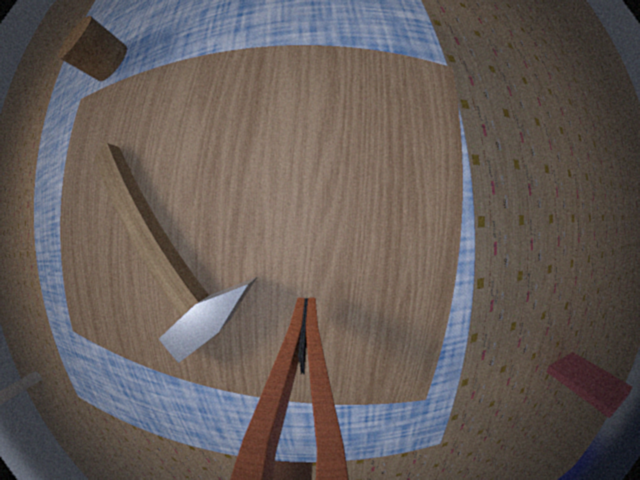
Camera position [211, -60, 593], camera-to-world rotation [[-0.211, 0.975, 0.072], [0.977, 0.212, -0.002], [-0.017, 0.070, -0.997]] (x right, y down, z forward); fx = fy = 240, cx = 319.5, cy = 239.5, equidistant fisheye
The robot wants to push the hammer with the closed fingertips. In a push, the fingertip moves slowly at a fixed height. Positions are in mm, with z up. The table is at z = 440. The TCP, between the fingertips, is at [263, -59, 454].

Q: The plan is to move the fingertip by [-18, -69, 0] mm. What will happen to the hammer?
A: It slides, and turns counterclockwise by about 35° (seen from above).
